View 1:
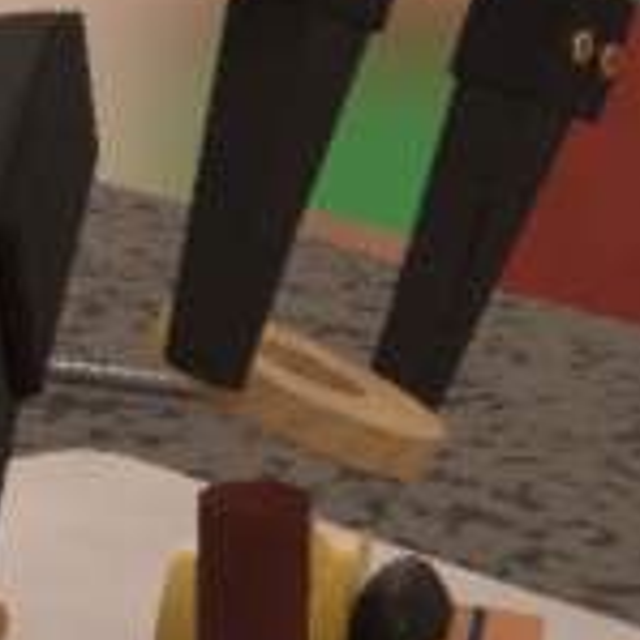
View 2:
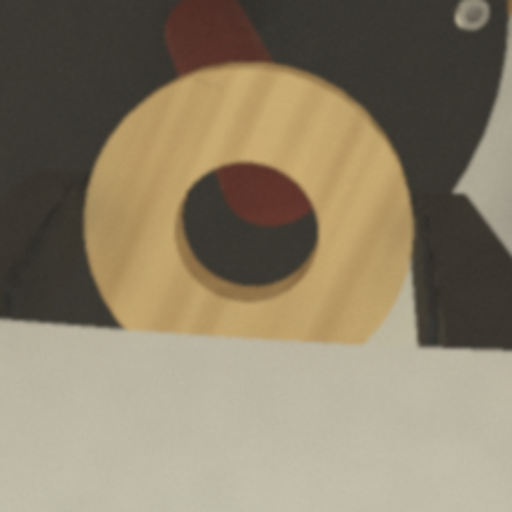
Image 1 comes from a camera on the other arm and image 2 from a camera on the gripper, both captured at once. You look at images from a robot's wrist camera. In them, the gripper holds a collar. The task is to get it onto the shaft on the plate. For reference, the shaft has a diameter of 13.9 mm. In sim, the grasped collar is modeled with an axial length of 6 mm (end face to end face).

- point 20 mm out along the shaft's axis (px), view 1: [258, 337]
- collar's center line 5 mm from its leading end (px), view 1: [303, 371]
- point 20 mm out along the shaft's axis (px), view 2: [318, 264]
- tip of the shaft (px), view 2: [276, 178]
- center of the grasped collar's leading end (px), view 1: [286, 408]
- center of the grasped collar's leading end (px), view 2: [251, 220]
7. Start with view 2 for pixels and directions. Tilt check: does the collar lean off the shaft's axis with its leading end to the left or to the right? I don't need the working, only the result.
right
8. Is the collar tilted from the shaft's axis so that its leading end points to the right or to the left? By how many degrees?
right, 10 degrees
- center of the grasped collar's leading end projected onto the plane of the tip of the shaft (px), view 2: [234, 179]
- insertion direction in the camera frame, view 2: [-0.29, -0.45, 0.85]
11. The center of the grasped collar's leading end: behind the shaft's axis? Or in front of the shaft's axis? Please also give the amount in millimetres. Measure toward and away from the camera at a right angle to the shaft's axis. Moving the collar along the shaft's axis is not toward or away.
in front, 2 mm
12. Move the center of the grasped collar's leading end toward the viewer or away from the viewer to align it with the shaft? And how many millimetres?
away, 2 mm
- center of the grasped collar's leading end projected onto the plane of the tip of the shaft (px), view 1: [284, 486]
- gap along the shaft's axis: 10 mm
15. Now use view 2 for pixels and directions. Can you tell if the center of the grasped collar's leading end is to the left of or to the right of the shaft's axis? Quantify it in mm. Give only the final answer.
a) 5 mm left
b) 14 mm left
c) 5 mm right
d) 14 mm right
a
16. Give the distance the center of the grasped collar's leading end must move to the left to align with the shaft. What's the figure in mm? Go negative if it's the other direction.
-5
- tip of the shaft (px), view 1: [255, 497]
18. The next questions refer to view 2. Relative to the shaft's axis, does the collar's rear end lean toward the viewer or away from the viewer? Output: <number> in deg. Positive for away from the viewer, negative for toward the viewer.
-22
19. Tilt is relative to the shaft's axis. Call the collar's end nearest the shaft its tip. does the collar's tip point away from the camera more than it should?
yes
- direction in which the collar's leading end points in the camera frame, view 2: [0.00, -0.18, 0.98]
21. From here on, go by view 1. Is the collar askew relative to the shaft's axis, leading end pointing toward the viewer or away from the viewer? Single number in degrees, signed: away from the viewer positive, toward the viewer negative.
-4
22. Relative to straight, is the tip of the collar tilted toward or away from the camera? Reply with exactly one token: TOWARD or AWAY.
TOWARD
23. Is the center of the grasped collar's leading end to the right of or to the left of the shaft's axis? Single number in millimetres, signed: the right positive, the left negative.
4
